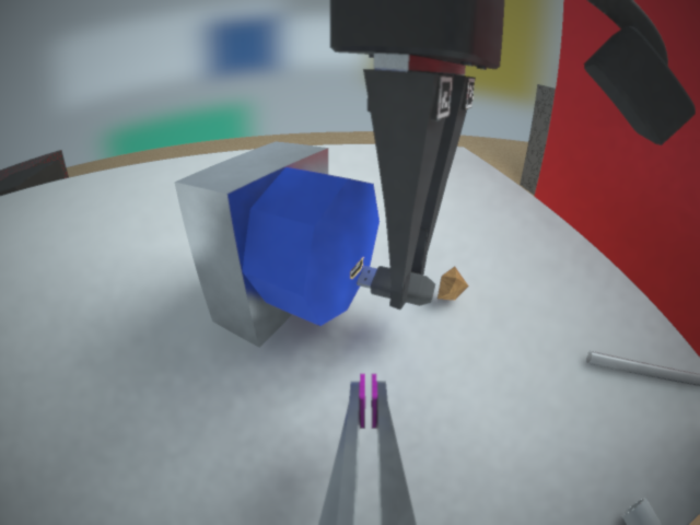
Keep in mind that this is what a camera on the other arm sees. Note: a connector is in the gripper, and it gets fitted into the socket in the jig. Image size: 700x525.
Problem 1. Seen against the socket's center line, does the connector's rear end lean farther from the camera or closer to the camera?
Farther

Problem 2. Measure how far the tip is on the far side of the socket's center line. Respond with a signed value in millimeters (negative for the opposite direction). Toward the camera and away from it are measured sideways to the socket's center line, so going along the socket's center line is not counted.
2.7

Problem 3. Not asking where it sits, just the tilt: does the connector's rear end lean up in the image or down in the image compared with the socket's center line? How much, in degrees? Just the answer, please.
Up, 4.6°

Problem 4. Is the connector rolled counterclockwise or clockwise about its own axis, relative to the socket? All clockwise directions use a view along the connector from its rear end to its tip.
Counterclockwise

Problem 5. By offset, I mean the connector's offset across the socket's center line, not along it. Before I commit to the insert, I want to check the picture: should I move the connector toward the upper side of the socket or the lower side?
Move it toward the upper side in the picture.
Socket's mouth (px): (356, 269)
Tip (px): (360, 276)
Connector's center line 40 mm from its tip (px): (425, 291)
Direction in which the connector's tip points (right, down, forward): [-0.93, -0.21, 0.30]
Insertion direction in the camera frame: [-0.88, -0.28, 0.39]
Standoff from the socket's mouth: 2.8 mm
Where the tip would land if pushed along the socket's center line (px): (356, 274)
